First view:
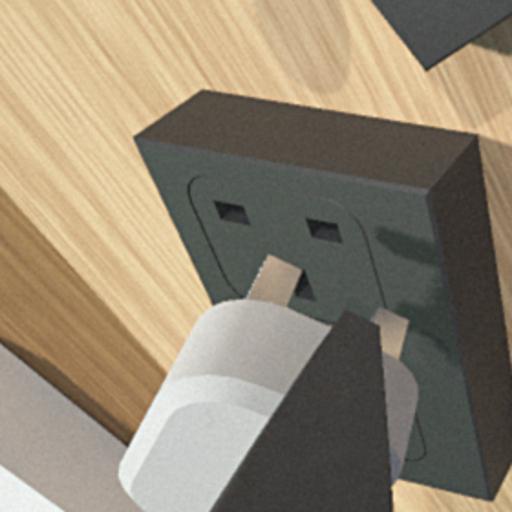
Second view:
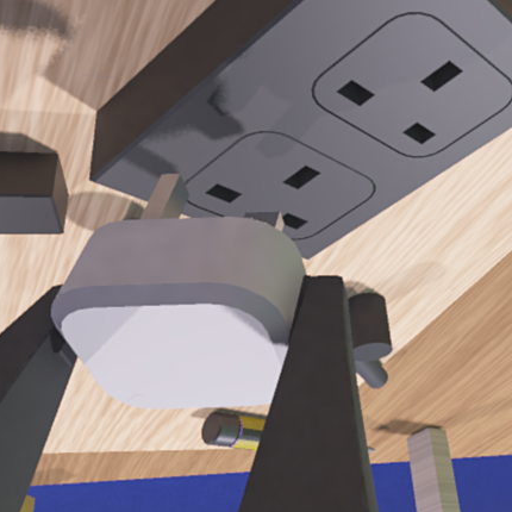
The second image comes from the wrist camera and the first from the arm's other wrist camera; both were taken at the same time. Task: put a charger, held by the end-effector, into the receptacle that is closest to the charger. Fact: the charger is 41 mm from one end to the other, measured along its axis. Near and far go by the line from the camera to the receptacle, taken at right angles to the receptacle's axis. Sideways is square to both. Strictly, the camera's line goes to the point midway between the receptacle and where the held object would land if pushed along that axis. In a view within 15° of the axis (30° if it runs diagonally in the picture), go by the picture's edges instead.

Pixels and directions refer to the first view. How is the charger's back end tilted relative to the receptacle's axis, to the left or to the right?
Right
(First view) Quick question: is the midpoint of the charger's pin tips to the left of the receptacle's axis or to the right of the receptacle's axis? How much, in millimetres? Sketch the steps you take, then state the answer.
Leading end at (318, 322), receptacle at (290, 257)
Gap along the axis ≈ 15.8 mm
Pushed straight in, it lands at (358, 275)
Its miss has a component of 62.3 px to the right
Scale that way ≈ 4.91 px/mm
Offset = 62.3 / 4.91 = 12.7 mm
Final answer: 12.7 mm right
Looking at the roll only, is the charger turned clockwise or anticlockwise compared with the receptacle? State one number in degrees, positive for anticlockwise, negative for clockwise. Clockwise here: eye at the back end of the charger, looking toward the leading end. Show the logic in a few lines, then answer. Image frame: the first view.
Across its leading end, its midline runs from (247, 290) to (384, 351)
Matched to the receptacle, that would run from (247, 323) to (389, 321)
So it's rolled about 37° clockwise
Final answer: -37
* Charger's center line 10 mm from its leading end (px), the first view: (305, 357)
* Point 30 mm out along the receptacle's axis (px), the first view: (201, 349)
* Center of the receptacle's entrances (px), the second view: (282, 191)
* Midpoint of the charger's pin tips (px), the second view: (233, 217)
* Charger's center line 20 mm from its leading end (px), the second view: (210, 280)
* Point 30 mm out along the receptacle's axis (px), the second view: (289, 289)
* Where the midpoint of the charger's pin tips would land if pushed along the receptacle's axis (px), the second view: (232, 165)
